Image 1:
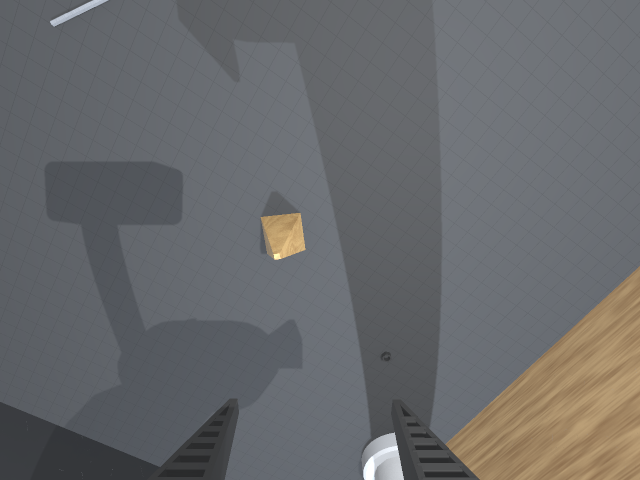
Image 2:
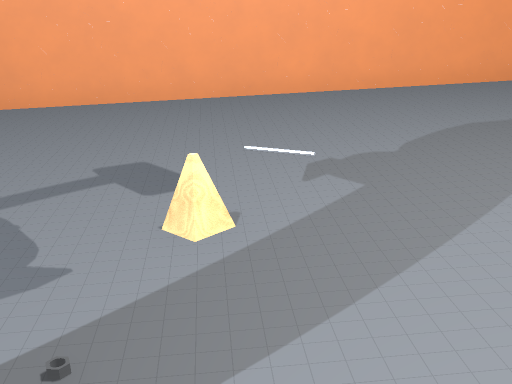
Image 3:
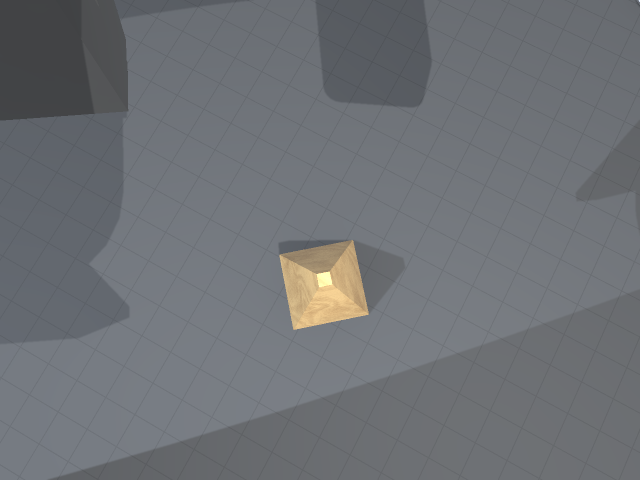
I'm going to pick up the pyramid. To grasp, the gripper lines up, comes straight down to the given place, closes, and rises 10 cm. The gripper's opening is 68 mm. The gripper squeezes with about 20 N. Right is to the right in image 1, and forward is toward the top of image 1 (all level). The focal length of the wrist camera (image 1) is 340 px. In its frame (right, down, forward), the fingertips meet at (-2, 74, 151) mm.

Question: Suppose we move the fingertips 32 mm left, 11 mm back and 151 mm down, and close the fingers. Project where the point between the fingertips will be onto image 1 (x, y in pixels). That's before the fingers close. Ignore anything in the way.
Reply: (279, 275)

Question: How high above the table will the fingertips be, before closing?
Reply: 35 mm

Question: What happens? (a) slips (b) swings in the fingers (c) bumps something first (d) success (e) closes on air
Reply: e

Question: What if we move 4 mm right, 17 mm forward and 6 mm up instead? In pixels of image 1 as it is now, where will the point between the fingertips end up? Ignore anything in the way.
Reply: (324, 385)

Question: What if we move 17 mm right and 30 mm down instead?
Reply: (347, 359)

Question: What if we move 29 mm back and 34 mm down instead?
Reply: (315, 396)

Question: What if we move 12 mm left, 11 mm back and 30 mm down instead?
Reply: (293, 376)

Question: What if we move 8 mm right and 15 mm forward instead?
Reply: (334, 379)

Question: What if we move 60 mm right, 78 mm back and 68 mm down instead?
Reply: (400, 411)

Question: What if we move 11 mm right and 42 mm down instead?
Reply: (335, 344)

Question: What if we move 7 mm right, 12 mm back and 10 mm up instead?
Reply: (331, 447)
